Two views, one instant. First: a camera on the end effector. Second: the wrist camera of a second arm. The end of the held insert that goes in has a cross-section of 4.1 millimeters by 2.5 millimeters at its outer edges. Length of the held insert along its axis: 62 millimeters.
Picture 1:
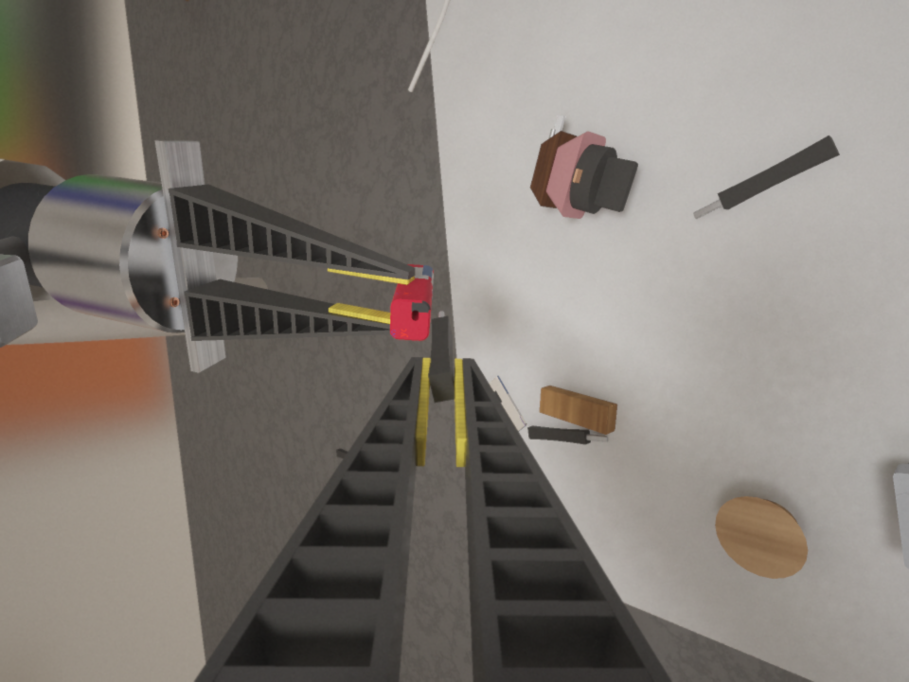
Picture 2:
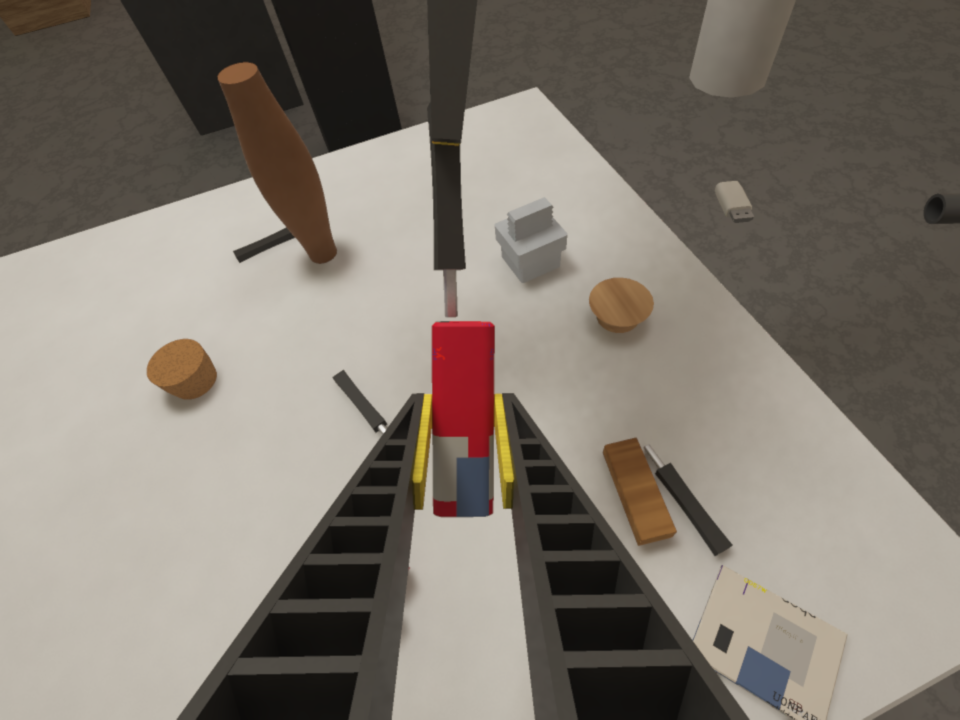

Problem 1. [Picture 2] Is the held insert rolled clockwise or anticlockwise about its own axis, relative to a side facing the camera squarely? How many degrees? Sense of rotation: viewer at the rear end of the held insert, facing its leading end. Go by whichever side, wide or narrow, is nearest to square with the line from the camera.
Hard to tell from this view: probably between 16° clockwise and 20° anticlockwise. I'd look again from closer, or from another side.
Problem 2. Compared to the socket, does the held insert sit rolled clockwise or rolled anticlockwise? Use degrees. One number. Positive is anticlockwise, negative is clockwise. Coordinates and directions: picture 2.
15
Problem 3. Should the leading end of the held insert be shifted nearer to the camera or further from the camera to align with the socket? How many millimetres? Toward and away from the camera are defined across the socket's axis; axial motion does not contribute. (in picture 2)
10.7 mm nearer
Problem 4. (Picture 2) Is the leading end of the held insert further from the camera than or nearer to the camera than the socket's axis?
Further
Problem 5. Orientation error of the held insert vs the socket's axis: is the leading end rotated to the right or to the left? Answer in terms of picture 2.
Right
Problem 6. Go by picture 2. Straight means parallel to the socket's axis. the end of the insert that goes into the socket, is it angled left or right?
right
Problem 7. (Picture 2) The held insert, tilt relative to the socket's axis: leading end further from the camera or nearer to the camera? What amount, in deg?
0°
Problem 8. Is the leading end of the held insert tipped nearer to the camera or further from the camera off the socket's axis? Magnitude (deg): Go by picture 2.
0°
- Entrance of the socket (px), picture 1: (415, 315)
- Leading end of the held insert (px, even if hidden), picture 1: (442, 315)
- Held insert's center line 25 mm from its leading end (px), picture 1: (442, 338)
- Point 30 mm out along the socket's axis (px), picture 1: (410, 346)
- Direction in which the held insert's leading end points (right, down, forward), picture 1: [-0.02, -0.37, 0.93]
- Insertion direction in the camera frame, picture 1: [-0.02, -0.40, 0.92]
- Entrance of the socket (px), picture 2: (454, 322)
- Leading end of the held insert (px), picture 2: (451, 317)
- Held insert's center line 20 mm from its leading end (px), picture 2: (448, 251)
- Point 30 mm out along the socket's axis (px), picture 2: (454, 214)
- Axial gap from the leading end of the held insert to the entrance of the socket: 0.9 mm
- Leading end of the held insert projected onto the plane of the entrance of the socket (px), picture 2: (451, 320)
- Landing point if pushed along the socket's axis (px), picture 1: (442, 314)
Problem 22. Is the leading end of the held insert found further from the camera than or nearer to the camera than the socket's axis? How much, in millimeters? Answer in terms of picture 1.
1.4 mm nearer
